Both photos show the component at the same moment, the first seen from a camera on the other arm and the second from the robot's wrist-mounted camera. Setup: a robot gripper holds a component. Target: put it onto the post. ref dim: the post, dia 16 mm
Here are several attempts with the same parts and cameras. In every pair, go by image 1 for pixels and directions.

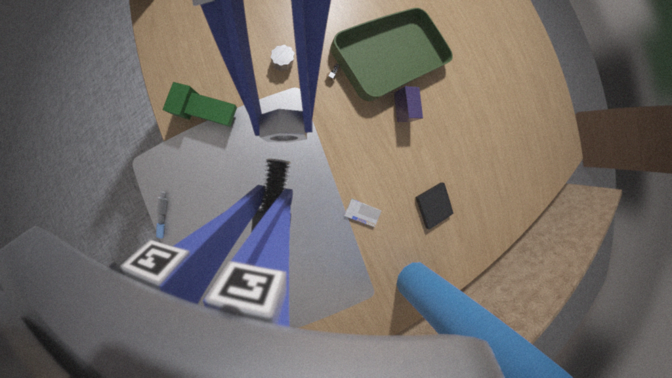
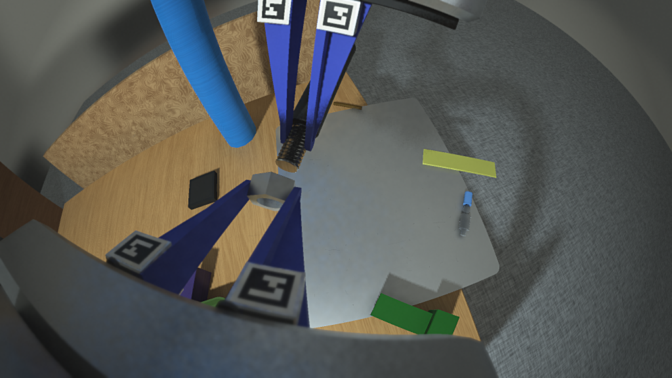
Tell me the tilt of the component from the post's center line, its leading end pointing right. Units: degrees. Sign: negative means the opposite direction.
9
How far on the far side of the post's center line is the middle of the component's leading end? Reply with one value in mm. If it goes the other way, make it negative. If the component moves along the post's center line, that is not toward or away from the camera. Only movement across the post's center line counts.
-2.7
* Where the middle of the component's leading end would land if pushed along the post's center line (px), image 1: [280, 160]

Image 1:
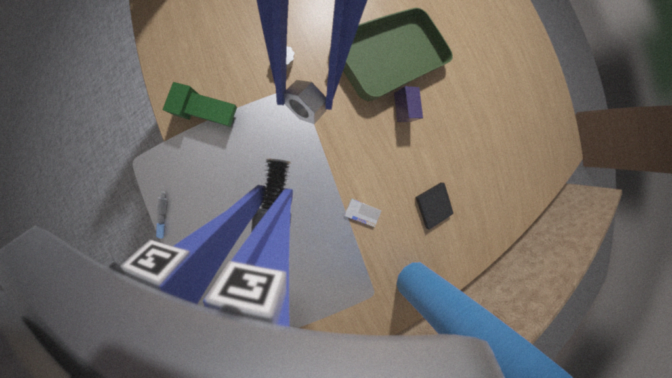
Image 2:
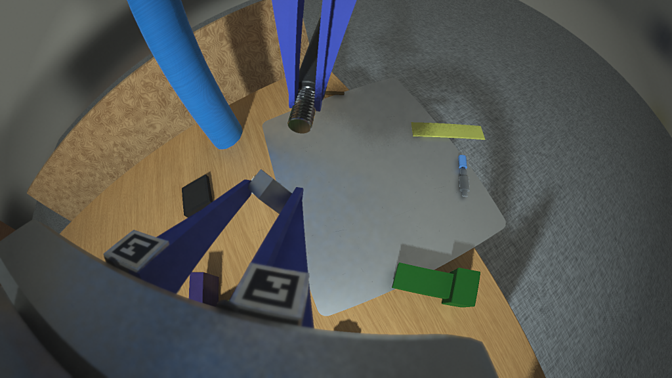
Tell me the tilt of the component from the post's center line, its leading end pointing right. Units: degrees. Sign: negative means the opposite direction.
-31
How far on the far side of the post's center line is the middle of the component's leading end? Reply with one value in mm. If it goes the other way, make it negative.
8.8
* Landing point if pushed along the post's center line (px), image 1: [290, 163]

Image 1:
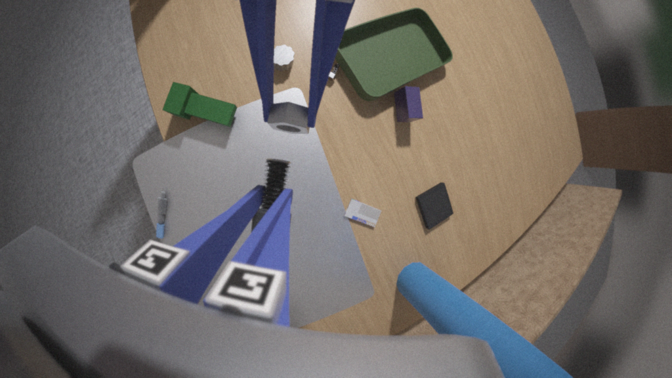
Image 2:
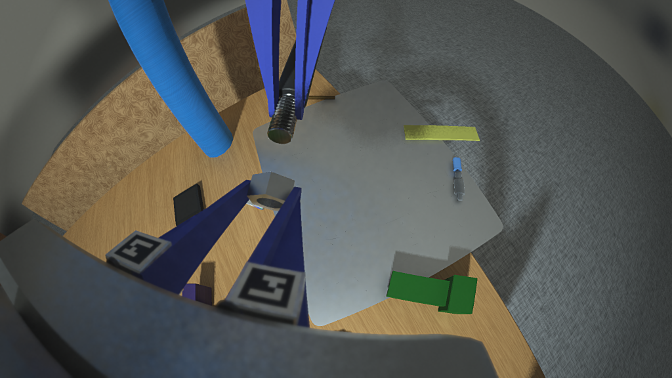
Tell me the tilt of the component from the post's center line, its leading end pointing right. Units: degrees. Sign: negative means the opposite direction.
-2
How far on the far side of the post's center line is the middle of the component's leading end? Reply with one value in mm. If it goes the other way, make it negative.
14.4
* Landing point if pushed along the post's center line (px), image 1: [283, 163]

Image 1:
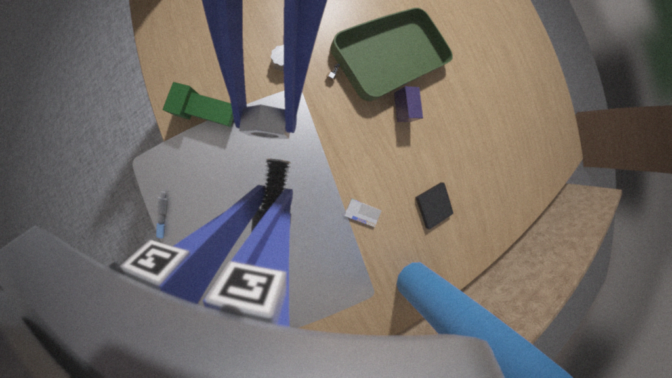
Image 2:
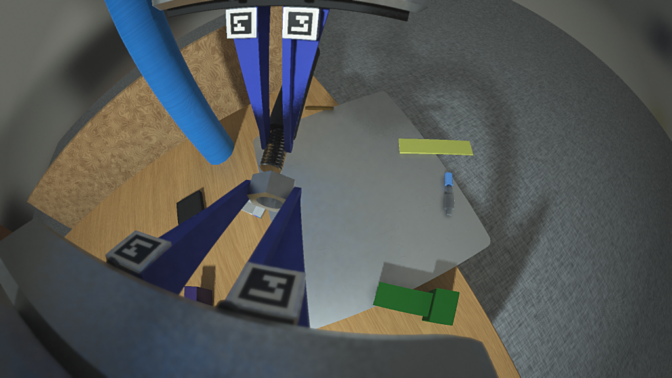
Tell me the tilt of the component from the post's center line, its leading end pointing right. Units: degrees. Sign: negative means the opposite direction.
1
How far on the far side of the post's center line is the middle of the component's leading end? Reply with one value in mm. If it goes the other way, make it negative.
-7.1
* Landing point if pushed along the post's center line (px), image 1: [261, 156]
